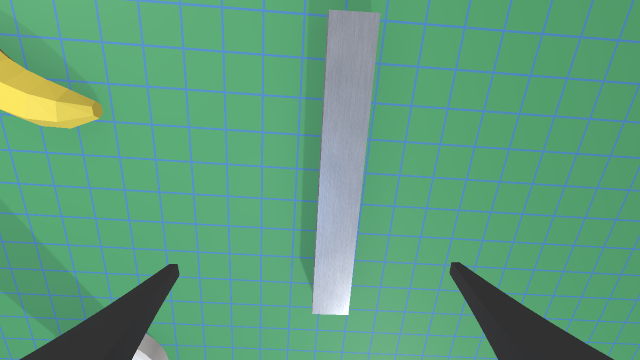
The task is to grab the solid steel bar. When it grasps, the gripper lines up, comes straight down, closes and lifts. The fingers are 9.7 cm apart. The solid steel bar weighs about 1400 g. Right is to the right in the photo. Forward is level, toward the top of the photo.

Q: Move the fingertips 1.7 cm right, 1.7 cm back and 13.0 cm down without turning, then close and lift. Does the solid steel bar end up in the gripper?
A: Yes

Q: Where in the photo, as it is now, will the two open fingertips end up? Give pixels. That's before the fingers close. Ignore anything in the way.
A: (273, 182) and (401, 182)
